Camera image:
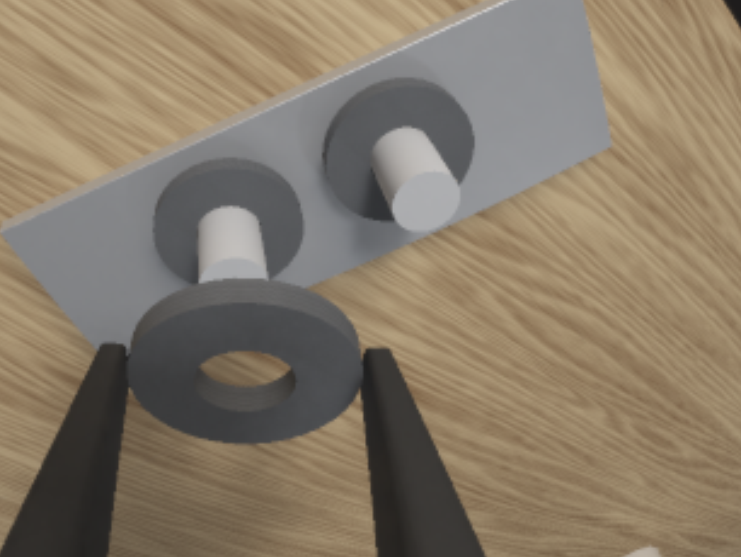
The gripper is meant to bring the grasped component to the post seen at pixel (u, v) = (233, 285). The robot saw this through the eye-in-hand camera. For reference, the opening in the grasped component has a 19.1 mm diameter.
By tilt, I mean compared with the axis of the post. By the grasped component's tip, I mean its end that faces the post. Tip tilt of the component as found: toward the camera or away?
As found, the tip is tilted 4° toward the camera.

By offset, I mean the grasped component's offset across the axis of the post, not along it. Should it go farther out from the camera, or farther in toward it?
Farther out from the camera, 20.0 mm.

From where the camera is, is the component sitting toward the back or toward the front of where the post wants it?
front

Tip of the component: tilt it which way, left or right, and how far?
5° to the left

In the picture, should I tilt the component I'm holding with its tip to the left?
Yes

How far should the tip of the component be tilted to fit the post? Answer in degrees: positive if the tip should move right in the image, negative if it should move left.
-5°
